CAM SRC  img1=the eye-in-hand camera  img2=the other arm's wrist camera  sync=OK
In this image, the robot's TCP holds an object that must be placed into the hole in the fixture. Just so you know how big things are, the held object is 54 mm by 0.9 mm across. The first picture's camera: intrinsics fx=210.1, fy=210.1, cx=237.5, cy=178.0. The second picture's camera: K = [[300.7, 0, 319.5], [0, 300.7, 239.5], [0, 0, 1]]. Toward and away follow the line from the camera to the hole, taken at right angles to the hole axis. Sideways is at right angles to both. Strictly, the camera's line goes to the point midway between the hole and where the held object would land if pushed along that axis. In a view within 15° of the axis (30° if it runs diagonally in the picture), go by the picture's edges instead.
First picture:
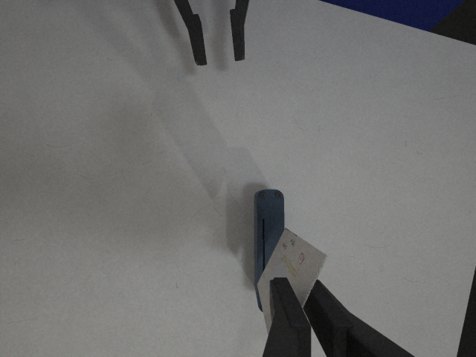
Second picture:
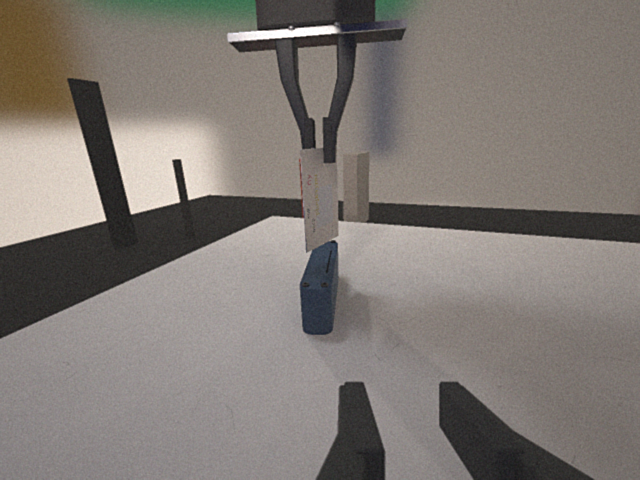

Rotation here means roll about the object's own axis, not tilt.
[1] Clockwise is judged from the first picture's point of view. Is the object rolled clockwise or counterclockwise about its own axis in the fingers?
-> Clockwise
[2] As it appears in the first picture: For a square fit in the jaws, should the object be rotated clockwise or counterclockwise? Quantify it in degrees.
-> Counterclockwise, 28 deg
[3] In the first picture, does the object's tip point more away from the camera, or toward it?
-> Away
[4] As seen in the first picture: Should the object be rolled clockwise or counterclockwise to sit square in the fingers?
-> Counterclockwise
